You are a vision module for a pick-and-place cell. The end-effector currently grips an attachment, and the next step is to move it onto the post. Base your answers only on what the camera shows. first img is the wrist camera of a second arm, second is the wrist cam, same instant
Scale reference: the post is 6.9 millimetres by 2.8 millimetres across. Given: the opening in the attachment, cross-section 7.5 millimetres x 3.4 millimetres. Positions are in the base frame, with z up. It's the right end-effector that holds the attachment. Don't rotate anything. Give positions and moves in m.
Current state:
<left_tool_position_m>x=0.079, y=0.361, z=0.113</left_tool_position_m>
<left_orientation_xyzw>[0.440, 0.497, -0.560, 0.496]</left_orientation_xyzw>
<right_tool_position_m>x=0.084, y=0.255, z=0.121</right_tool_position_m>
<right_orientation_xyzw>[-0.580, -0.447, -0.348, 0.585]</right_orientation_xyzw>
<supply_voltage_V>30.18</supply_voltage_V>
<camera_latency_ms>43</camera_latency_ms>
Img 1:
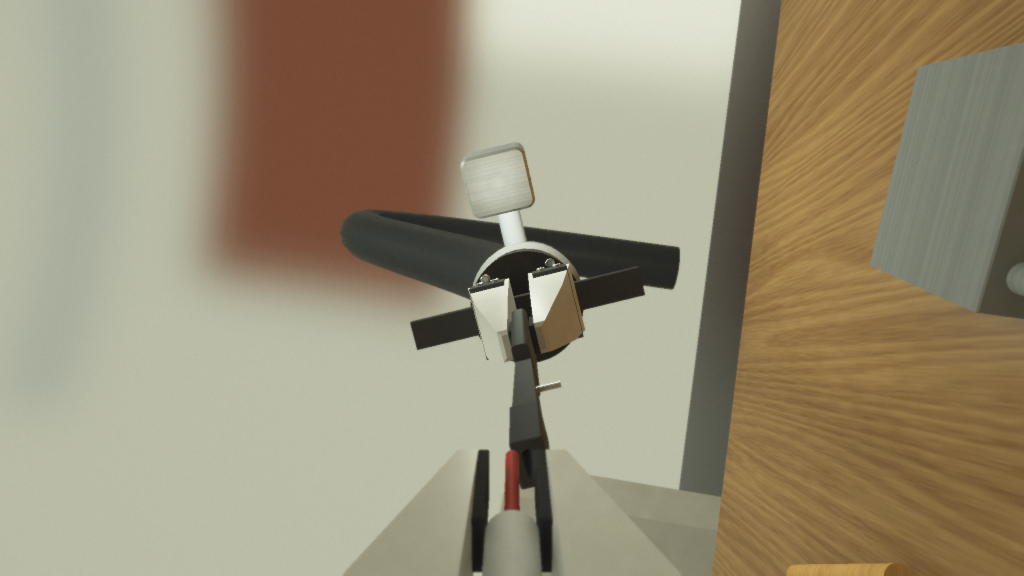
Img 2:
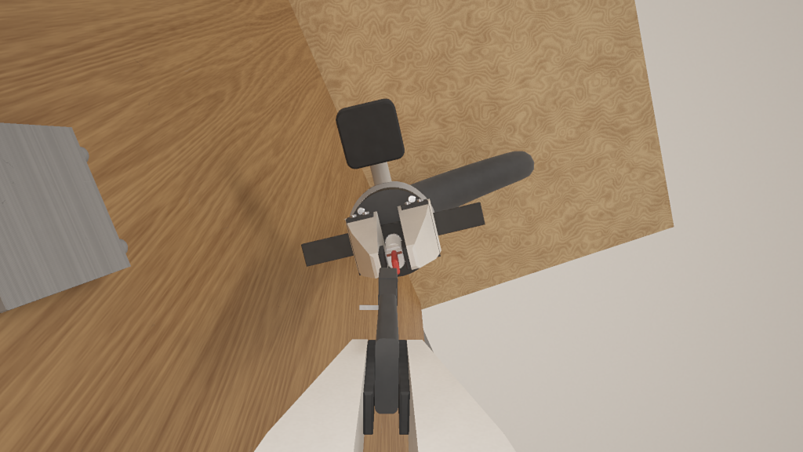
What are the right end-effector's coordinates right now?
x=0.084, y=0.255, z=0.121
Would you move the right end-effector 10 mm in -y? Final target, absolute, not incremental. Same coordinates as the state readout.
x=0.084, y=0.245, z=0.121
